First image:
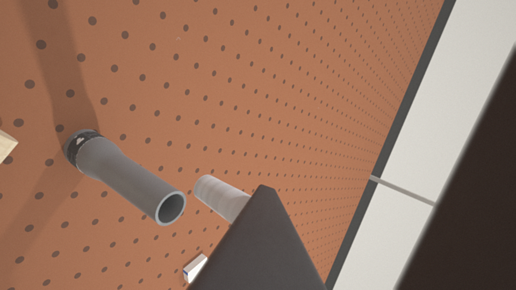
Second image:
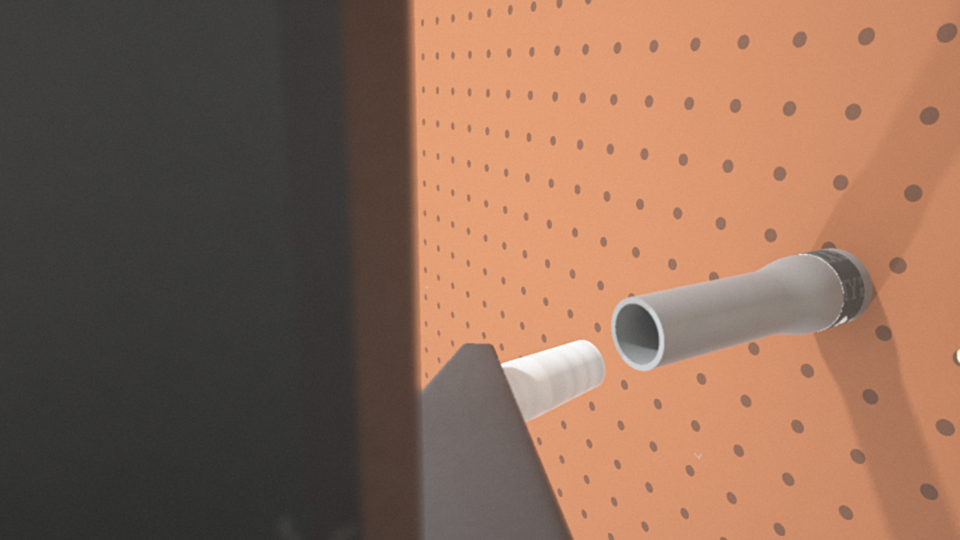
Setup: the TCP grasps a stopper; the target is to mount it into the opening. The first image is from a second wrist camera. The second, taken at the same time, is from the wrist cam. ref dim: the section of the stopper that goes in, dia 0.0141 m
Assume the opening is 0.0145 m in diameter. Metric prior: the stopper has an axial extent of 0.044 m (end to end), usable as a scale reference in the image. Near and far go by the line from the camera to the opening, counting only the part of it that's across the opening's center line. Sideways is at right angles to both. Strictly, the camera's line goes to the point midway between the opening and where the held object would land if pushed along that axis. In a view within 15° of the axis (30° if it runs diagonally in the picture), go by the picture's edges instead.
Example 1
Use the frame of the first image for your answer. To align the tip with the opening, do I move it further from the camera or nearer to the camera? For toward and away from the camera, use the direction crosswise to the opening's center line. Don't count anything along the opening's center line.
nearer
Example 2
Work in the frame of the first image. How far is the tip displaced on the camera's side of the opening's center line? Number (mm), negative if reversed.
-7
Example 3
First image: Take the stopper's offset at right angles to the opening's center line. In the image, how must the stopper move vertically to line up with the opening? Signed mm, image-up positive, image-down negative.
-16 mm
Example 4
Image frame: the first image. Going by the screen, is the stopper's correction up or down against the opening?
The correction is down on the screen.
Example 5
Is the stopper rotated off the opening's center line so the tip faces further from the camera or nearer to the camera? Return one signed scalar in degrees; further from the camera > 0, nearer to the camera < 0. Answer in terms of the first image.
7
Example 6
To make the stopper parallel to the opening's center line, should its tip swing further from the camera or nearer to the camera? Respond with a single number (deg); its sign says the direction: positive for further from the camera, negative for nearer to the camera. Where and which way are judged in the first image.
-7
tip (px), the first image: (204, 186)
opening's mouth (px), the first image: (171, 208)
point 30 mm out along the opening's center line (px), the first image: (219, 241)
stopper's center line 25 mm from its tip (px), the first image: (240, 209)
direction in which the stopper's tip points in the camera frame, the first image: [-0.71, -0.31, 0.63]
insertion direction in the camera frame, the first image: [-0.78, -0.36, 0.52]
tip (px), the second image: (586, 363)
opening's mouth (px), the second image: (636, 334)
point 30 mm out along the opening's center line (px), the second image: (529, 360)
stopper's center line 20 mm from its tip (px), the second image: (527, 387)
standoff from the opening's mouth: 3 mm
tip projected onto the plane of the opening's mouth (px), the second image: (596, 361)
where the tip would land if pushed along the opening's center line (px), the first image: (199, 184)
